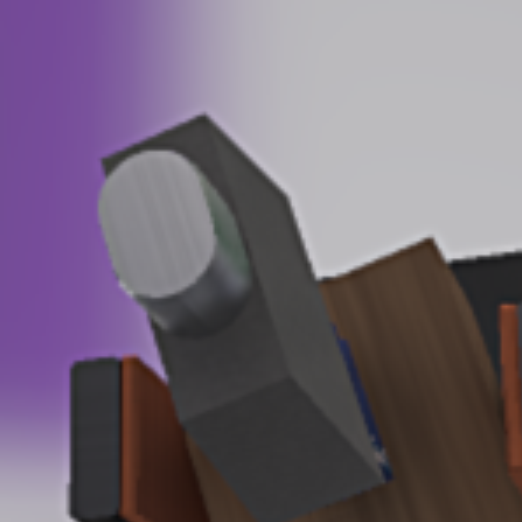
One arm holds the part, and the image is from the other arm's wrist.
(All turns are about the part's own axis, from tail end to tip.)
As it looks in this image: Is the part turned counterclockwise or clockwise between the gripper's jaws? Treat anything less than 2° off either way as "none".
Counterclockwise
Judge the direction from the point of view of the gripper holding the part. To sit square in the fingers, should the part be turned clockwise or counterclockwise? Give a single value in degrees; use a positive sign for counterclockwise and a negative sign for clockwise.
16
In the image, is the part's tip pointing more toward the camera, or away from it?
Toward
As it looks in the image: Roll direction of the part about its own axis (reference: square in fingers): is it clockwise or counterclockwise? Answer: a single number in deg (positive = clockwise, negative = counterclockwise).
-16
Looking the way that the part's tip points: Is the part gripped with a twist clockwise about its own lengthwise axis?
Yes
